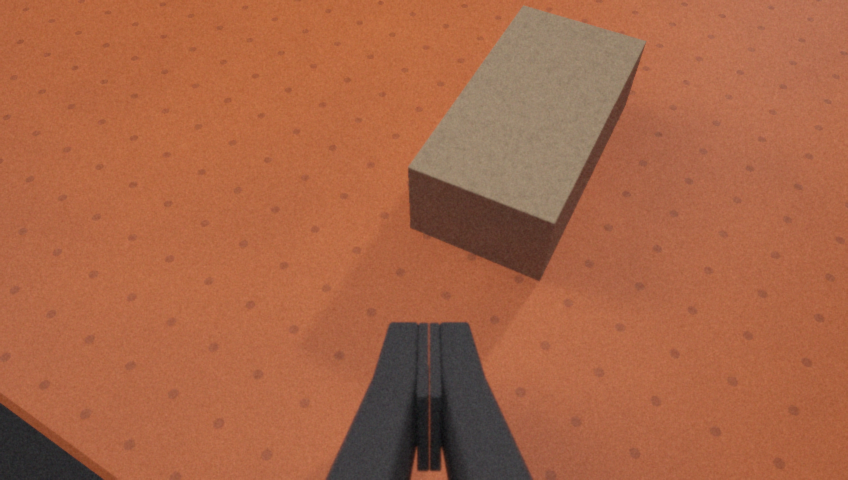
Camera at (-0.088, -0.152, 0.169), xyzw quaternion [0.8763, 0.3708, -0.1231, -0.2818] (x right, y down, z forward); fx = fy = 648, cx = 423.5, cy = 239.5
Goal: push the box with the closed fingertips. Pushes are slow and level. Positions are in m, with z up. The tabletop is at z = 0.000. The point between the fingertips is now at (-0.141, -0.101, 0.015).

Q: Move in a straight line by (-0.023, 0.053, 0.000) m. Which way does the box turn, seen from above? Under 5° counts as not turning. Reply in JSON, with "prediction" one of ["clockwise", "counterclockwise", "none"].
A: {"prediction": "none"}

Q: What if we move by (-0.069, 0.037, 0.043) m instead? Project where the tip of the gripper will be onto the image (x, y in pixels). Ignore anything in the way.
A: (350, 33)

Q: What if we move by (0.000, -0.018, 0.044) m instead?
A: (362, 315)
